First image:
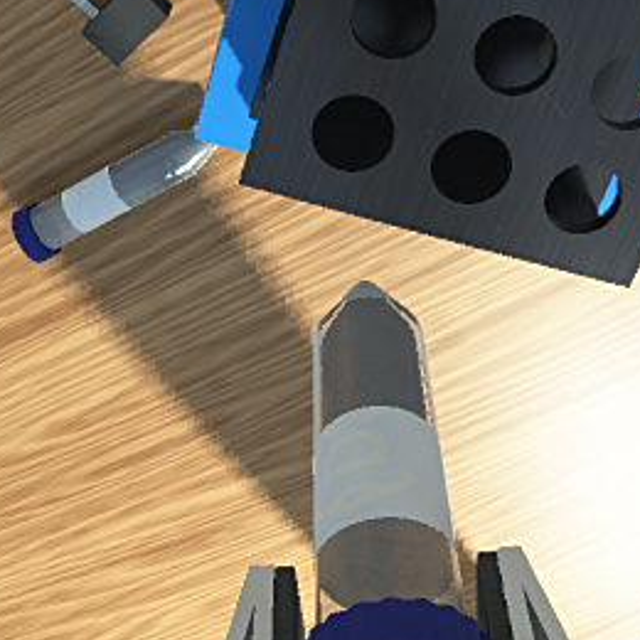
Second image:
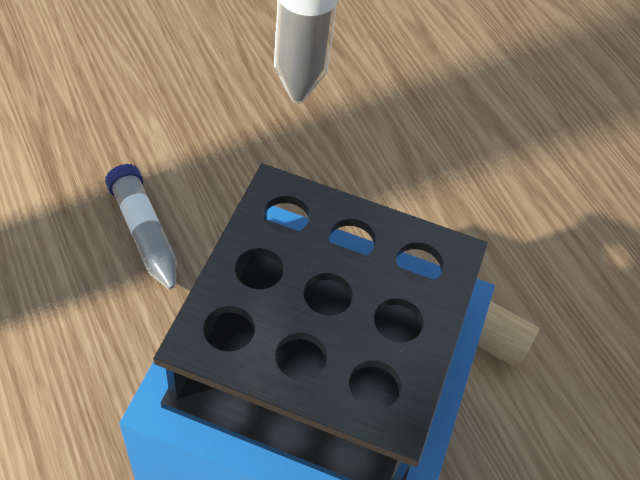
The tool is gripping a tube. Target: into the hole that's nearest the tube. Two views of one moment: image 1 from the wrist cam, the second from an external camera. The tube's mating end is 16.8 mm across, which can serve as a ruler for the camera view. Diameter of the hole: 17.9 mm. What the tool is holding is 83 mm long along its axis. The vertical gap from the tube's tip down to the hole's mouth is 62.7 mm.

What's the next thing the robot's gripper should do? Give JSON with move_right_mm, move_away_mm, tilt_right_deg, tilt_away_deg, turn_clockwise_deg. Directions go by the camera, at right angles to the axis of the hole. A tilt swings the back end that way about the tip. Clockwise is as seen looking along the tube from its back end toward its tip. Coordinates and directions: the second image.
{"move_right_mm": 0.1, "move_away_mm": 0.2, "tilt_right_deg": 0, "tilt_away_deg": 0, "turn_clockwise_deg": 0}
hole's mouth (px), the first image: [353, 133]
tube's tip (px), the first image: [365, 291]
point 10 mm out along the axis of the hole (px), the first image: [354, 153]
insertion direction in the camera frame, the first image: [-0.07, -0.42, 0.90]
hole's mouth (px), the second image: [286, 214]
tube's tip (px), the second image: [297, 99]
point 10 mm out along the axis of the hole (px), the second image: [288, 198]
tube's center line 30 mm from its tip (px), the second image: [304, 26]
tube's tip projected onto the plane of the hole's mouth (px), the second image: [286, 214]
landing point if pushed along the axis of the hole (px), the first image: [353, 134]
